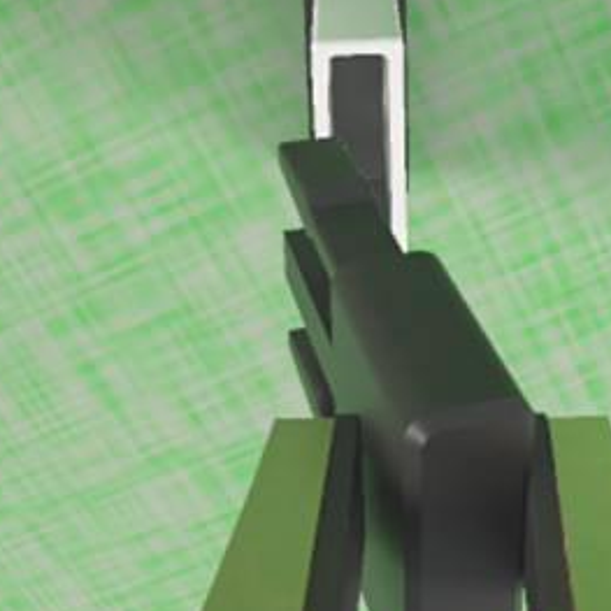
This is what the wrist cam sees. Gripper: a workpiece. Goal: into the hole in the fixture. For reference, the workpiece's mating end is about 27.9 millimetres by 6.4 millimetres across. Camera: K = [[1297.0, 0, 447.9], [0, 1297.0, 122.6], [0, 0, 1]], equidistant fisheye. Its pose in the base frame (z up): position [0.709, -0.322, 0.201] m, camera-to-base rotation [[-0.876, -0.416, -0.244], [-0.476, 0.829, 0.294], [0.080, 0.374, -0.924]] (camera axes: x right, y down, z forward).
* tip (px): (313, 247)
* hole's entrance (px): (361, 168)
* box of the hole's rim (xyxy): [325, 52, 394, 276]
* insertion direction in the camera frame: [-0.08, -0.37, 0.92]
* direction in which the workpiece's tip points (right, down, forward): [-0.31, -0.40, 0.86]
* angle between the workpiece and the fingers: 20 degrees
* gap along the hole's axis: 20 mm
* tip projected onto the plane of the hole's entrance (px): (315, 169)
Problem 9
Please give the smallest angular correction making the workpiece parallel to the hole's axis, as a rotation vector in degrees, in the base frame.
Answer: [-4, 13, 0]
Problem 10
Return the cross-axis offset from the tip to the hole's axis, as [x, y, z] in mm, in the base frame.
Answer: [-4.8, -2.5, 0.0]
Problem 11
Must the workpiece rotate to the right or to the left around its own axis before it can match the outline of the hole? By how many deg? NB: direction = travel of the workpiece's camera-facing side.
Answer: 0 degrees
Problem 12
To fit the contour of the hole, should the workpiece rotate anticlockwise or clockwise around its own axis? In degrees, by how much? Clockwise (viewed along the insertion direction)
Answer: 0 degrees
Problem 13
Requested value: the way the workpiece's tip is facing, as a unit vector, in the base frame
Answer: [0.23, 0.07, -0.97]
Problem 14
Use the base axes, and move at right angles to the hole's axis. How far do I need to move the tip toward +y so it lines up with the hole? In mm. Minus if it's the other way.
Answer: -2
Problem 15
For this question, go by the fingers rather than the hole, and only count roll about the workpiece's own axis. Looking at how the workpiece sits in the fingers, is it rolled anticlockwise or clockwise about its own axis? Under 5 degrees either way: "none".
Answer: none
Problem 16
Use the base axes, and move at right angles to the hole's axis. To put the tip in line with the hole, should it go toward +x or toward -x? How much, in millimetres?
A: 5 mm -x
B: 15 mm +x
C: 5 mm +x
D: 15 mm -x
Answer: A
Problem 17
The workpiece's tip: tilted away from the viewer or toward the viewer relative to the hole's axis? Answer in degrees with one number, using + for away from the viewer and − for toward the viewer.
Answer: -3
